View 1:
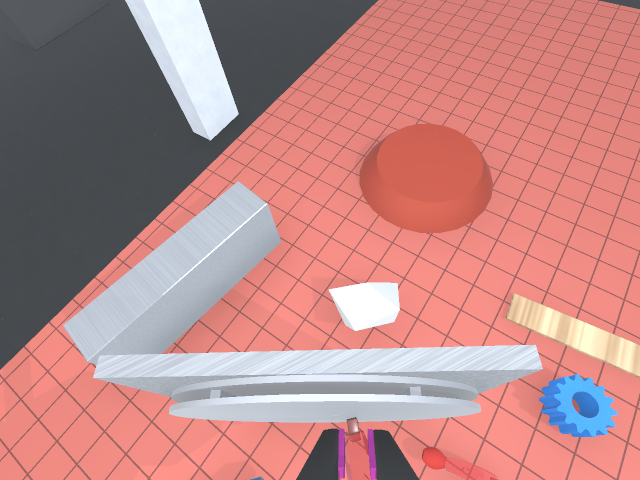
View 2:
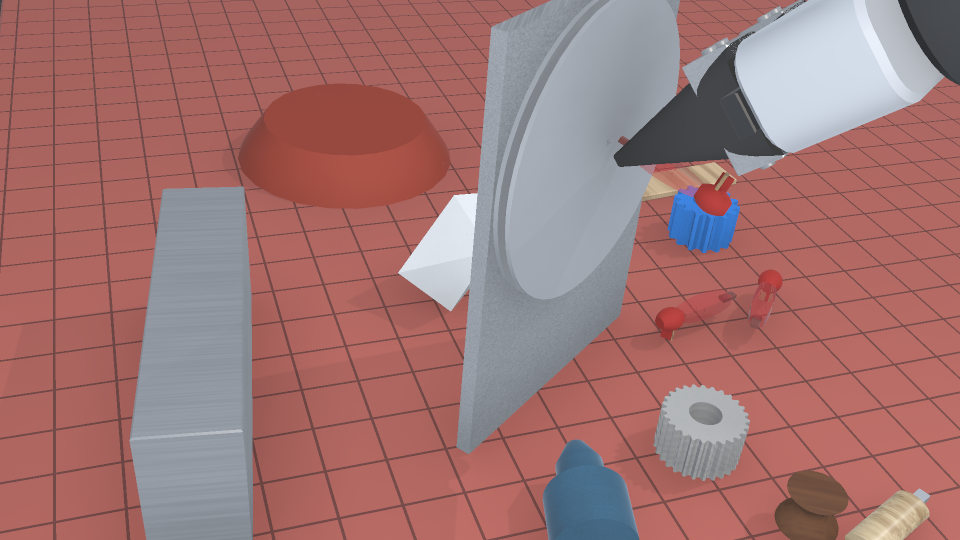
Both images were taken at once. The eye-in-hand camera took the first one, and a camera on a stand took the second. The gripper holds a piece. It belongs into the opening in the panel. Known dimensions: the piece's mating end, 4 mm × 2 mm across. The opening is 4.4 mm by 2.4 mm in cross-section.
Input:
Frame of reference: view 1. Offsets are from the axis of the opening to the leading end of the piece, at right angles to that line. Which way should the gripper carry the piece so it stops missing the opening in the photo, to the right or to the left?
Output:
It should carry it to the left.

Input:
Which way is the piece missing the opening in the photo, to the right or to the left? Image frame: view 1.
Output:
It's missing it to the right.

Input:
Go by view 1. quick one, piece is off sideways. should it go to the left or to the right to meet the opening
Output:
to the left

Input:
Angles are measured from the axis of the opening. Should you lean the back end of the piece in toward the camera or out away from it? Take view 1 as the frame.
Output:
toward

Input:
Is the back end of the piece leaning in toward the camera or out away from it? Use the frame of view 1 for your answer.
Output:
away

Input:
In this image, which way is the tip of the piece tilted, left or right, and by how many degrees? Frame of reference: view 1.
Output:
Left, 8 degrees

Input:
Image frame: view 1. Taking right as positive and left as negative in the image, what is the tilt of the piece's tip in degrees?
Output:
-8°

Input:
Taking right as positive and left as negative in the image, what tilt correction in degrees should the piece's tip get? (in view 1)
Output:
8°
